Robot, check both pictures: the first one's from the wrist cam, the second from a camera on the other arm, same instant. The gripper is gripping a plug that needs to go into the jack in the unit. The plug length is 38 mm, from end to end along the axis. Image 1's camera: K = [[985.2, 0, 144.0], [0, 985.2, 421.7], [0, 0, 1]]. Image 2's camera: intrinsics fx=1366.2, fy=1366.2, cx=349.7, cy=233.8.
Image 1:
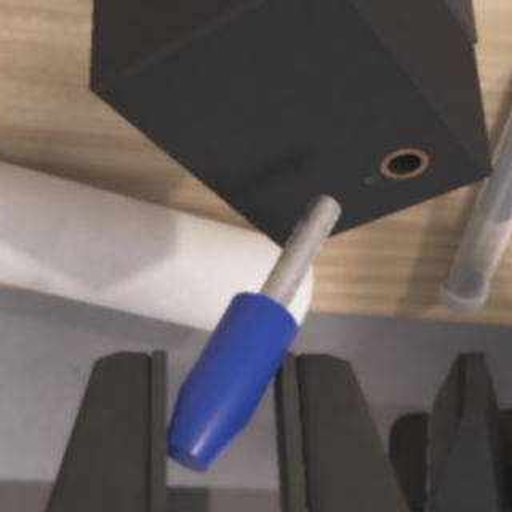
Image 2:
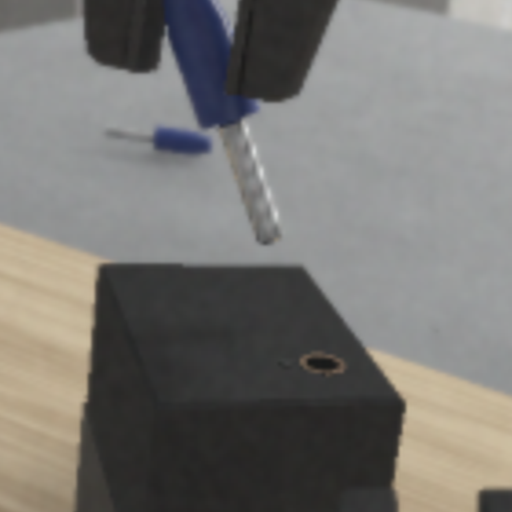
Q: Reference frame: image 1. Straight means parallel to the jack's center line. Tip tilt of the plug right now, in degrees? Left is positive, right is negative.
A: -27°

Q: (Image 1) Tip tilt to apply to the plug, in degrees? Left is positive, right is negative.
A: +27°

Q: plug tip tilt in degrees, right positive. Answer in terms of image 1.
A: 27

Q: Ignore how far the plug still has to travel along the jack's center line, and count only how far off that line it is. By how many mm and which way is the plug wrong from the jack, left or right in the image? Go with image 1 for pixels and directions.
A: 10 mm left

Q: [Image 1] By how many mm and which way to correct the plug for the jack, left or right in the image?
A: 10 mm right

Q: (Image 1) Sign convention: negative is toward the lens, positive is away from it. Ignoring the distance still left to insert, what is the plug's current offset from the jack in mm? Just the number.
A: -11

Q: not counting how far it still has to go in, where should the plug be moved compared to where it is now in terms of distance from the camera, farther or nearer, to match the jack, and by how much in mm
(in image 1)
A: farther, 11 mm
